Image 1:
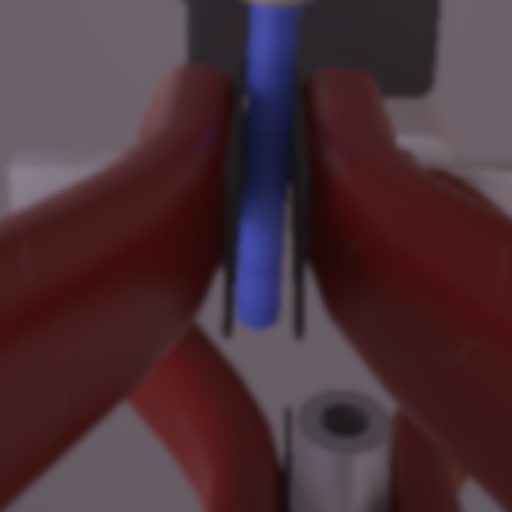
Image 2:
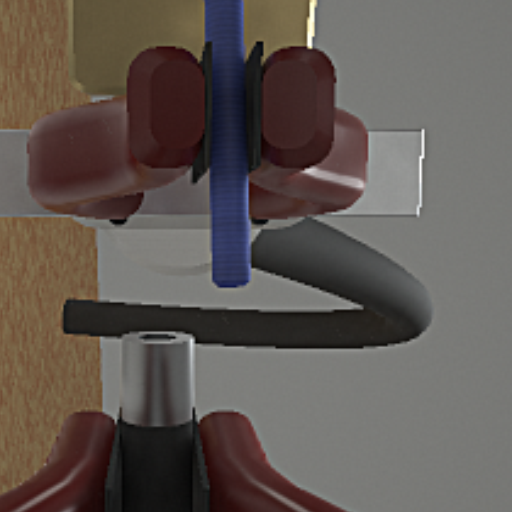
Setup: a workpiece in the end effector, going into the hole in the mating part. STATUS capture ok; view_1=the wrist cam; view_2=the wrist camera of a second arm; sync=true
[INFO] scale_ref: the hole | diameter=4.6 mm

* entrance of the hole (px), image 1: (344, 420)
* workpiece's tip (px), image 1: (258, 320)
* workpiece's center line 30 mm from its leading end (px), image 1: (274, 29)
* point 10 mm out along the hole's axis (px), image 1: (348, 319)
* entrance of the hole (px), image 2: (157, 337)
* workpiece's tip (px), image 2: (231, 287)
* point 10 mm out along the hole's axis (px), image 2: (157, 253)
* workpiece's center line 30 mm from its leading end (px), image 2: (223, 11)
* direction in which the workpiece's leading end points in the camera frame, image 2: [0.03, 1.00, 0.03]
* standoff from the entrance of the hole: 6.5 mm
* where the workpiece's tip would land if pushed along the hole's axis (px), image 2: (230, 345)
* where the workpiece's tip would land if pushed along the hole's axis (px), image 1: (256, 381)

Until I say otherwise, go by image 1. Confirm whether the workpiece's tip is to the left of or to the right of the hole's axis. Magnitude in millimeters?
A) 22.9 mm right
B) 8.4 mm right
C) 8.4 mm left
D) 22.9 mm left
C

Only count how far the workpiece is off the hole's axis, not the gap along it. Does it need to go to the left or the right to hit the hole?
right

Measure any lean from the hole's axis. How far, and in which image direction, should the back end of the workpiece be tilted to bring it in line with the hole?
2° to the left

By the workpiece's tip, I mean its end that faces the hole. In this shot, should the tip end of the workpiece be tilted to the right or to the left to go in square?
It should be tilted to the right.

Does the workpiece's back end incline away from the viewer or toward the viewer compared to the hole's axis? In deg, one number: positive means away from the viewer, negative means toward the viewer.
-6

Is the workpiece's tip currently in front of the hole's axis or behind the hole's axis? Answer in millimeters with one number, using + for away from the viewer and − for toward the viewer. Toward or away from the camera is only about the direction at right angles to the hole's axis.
4.9

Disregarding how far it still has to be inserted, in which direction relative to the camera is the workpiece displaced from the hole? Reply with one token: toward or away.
away

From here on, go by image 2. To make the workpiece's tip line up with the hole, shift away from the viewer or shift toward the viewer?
away

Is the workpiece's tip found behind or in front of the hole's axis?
in front
